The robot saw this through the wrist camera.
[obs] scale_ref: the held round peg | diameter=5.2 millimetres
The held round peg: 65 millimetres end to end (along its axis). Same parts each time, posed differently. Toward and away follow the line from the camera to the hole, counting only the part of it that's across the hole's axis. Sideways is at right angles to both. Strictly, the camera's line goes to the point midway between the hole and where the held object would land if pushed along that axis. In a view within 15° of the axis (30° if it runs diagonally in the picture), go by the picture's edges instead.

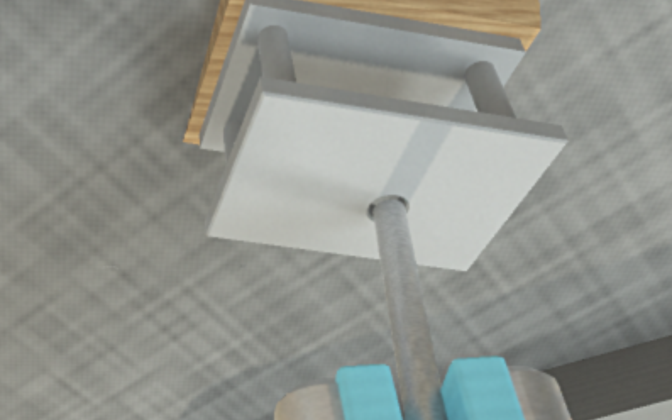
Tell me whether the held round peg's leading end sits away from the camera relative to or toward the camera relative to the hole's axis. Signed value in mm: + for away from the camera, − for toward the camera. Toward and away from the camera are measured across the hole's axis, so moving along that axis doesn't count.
0.0
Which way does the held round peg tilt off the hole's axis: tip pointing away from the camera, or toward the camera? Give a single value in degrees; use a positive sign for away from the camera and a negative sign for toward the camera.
9
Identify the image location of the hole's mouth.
(387, 209)

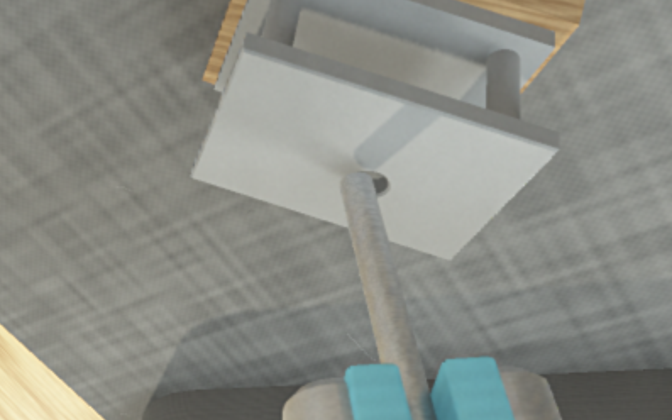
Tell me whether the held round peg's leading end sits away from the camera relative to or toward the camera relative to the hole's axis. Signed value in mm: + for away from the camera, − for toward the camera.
-3.1
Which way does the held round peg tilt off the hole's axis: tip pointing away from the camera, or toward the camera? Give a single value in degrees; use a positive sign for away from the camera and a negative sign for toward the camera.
2
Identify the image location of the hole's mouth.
(368, 184)

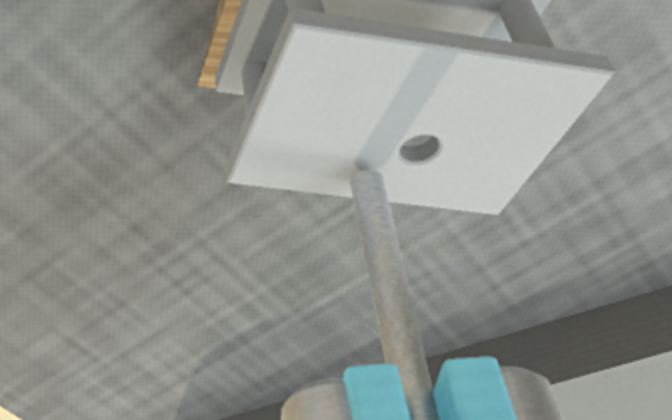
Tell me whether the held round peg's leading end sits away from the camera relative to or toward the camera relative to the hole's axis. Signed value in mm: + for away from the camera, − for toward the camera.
1.3
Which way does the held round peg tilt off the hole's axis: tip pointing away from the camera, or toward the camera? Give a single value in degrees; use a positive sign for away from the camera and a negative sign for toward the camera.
0
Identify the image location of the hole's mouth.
(420, 150)

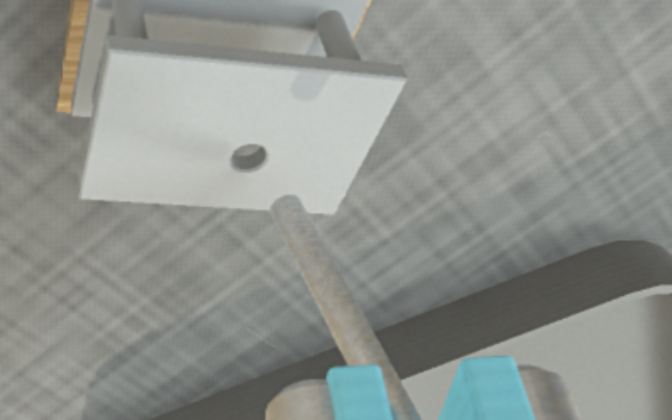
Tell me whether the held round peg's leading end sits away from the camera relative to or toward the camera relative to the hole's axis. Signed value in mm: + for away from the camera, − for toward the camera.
1.4
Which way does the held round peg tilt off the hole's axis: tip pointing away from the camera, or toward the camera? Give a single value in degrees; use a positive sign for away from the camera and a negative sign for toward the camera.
1
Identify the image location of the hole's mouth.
(249, 158)

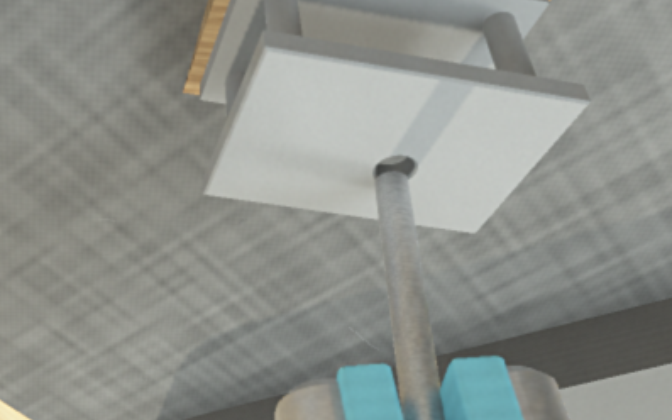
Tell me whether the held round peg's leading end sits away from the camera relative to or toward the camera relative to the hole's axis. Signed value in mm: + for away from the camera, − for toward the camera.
2.4
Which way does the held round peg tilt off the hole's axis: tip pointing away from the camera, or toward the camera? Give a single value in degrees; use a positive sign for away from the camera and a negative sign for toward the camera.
3
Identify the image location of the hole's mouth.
(395, 170)

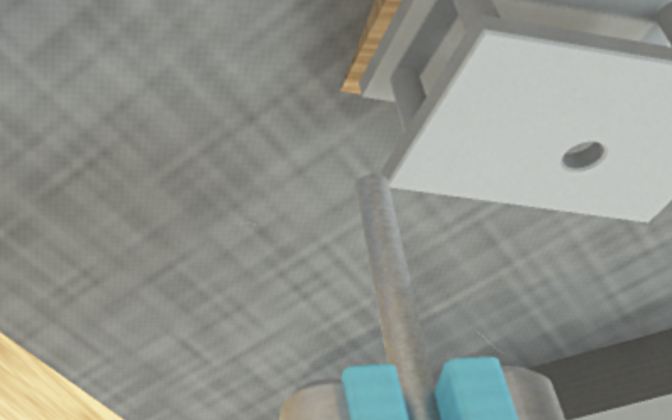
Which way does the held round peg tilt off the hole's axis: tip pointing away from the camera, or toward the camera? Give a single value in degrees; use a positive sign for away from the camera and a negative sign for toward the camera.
1
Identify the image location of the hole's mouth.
(584, 157)
